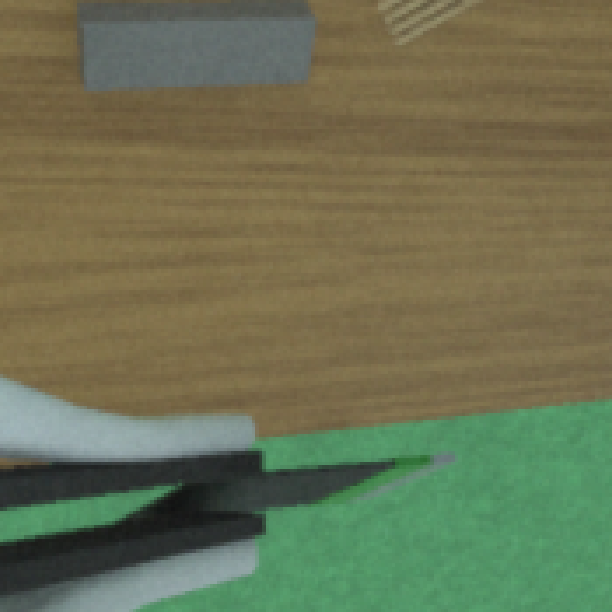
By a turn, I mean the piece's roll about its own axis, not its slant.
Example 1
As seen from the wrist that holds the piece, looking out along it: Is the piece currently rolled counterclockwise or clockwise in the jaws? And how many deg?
19° counterclockwise
